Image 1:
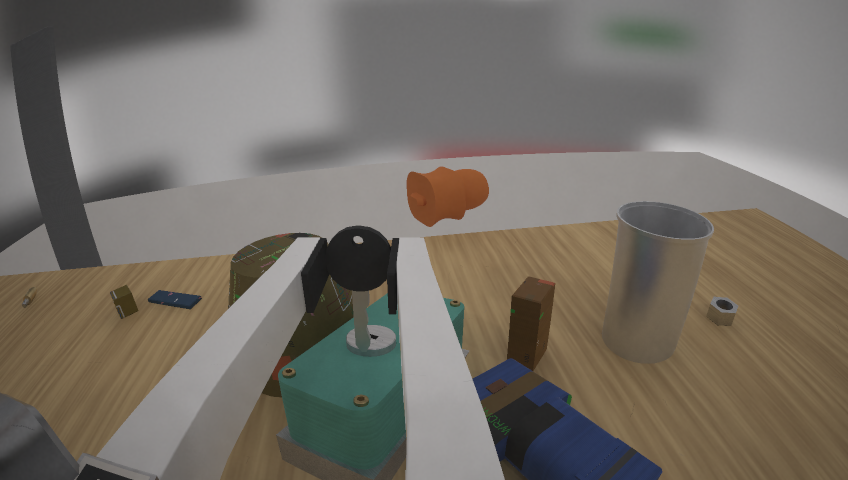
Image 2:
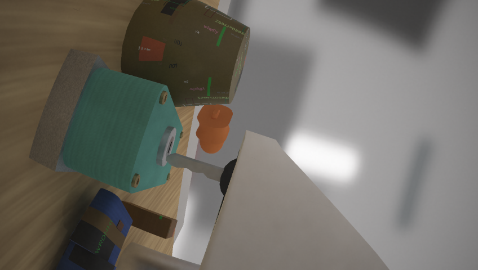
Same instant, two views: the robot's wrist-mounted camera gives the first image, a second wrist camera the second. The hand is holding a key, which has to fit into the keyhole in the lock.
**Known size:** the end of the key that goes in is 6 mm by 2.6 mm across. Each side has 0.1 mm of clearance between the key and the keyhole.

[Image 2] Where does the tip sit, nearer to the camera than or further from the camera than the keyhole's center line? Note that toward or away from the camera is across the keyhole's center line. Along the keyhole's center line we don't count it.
nearer
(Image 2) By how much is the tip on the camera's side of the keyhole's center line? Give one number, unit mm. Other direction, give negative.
14
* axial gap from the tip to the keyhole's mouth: 2 mm
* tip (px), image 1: x=364, y=349
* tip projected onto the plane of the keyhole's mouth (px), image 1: x=364, y=355
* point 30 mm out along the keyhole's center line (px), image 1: x=368, y=269
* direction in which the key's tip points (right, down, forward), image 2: [-0.95, -0.30, -0.06]
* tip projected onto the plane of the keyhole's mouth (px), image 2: x=161, y=156
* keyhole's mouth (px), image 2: x=169, y=147
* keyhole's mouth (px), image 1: x=370, y=336
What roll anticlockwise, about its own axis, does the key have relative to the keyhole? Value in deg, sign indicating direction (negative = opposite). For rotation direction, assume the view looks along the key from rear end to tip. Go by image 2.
25
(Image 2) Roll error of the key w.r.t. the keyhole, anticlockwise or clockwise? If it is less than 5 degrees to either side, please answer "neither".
anticlockwise
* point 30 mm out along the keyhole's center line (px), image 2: x=224, y=164
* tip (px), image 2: x=166, y=157
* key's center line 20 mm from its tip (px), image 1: x=361, y=304
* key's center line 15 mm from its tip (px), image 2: x=197, y=167
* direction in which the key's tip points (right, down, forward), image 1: [-0.01, 0.95, 0.32]
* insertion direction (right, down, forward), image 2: [-0.95, -0.29, -0.10]
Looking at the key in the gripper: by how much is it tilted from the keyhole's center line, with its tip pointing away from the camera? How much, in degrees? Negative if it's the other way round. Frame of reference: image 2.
2
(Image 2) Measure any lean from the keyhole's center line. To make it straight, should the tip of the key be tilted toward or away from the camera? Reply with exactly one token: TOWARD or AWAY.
TOWARD
